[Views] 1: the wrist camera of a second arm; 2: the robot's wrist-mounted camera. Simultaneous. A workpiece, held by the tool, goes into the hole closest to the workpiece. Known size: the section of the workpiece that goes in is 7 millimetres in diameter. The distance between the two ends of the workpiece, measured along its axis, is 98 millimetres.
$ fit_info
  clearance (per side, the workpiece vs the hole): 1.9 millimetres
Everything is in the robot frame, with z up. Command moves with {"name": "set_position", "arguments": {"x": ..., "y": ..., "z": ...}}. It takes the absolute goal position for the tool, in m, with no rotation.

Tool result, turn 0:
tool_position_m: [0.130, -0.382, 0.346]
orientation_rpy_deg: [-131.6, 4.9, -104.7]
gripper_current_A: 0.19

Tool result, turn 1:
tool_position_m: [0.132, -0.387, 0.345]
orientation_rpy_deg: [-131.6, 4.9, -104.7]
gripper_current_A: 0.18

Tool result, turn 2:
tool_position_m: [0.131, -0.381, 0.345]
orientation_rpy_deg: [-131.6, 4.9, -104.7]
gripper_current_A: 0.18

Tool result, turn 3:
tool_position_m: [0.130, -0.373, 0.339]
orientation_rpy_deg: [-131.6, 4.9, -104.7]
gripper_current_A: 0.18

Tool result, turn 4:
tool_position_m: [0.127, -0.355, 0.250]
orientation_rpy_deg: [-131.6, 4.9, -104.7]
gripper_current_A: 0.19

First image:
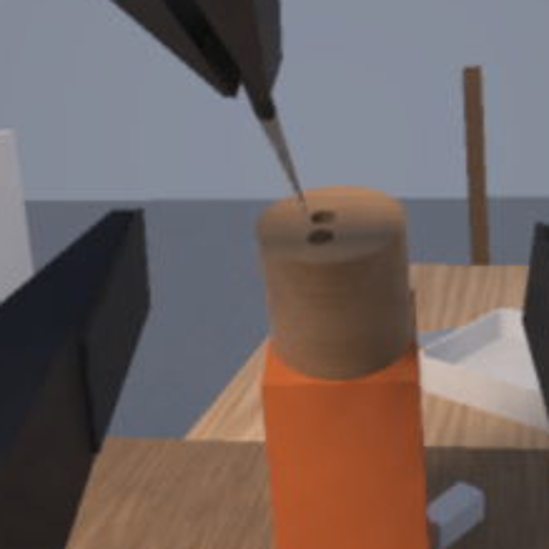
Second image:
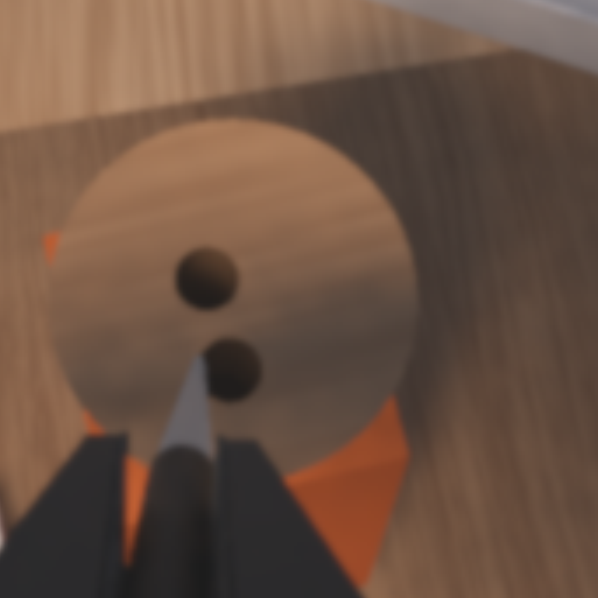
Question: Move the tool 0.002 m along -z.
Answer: {"name": "set_position", "arguments": {"x": 0.127, "y": -0.355, "z": 0.248}}
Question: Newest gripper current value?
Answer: 0.19 A
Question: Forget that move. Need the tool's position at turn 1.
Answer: [0.132, -0.387, 0.345]
